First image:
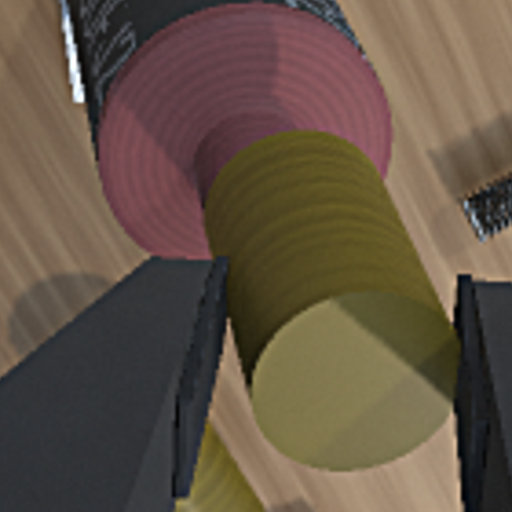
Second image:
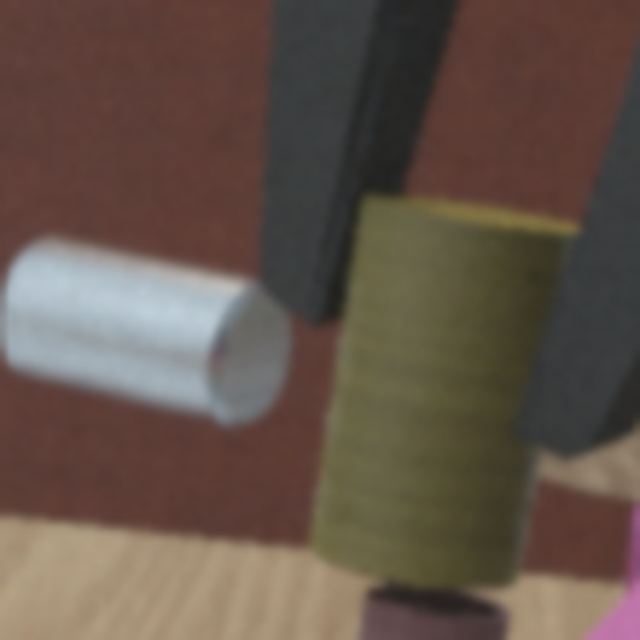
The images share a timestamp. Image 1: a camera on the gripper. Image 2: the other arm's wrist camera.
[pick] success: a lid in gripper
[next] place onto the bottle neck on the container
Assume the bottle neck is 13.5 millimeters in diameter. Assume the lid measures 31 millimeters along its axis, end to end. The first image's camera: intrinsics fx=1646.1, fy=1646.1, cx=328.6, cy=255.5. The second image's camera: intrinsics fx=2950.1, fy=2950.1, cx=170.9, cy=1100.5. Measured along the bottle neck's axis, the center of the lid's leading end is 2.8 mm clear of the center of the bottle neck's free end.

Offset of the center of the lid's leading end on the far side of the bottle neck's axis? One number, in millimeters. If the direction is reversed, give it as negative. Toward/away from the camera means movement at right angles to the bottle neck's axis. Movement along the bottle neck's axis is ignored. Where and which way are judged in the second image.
-1
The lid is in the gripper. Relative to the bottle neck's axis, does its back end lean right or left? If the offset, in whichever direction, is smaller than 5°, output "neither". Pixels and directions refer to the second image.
neither
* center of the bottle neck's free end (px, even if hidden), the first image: (271, 219)
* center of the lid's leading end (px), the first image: (295, 211)
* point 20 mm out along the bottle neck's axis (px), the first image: (308, 322)
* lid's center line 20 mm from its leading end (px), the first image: (333, 316)
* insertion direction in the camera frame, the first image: [-0.20, -0.51, 0.84]
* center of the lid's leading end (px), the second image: (413, 566)
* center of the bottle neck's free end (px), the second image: (438, 599)
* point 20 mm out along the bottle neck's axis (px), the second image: (475, 376)
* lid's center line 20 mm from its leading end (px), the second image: (451, 341)
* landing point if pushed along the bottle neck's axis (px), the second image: (408, 597)
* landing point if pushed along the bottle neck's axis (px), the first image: (290, 198)
